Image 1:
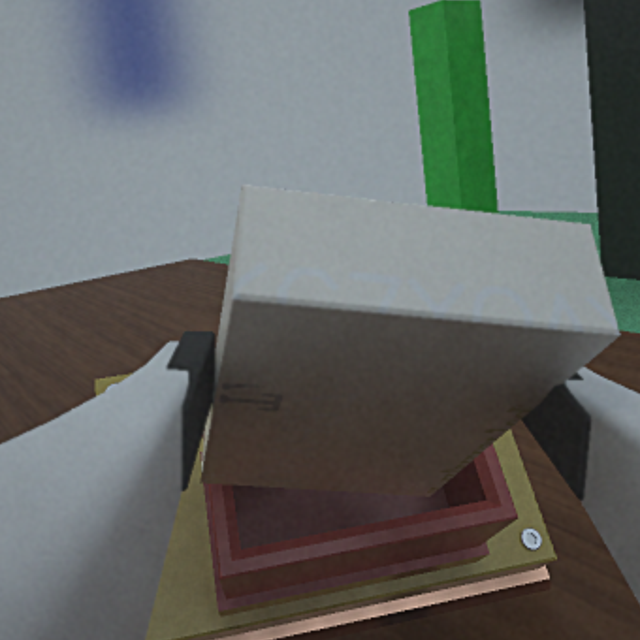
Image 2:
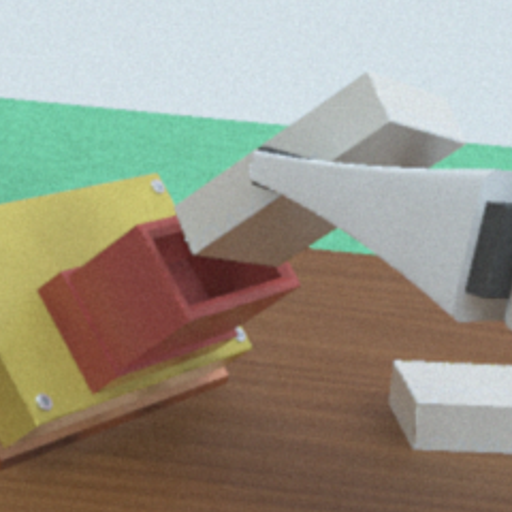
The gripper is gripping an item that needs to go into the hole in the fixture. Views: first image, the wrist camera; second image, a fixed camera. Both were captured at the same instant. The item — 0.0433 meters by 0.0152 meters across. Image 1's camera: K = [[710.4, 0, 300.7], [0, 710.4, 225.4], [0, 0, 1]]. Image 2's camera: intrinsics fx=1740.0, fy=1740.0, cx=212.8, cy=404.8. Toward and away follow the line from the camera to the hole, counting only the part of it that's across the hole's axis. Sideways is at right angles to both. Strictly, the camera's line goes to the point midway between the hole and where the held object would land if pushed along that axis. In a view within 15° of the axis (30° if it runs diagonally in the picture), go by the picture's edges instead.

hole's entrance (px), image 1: (355,465)
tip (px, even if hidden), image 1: (316,449)
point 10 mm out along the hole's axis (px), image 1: (361,451)
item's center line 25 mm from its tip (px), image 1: (344,401)
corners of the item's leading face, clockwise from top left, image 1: (209,405), (420,421), (426,494), (202,481)
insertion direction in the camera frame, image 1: [-0.05, 0.56, 0.83]
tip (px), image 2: (226,238)
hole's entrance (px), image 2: (223,255)
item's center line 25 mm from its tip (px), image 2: (292,193)
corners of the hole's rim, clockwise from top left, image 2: (154,235), (252,211), (286,274), (191,303)
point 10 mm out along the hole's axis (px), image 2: (246,239)
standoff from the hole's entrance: 9.6 mm
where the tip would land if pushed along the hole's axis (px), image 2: (204,254)
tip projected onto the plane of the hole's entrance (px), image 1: (313,463)

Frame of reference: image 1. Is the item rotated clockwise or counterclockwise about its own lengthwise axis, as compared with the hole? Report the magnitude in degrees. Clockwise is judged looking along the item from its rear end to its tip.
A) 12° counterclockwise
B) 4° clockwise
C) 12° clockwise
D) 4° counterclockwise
C

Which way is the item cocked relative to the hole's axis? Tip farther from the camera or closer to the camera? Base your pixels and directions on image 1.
closer

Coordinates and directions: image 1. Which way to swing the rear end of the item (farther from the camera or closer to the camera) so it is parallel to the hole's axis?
closer

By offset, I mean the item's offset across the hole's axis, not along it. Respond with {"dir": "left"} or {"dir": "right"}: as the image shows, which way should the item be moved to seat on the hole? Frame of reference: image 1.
{"dir": "right"}

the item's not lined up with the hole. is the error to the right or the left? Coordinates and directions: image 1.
to the left
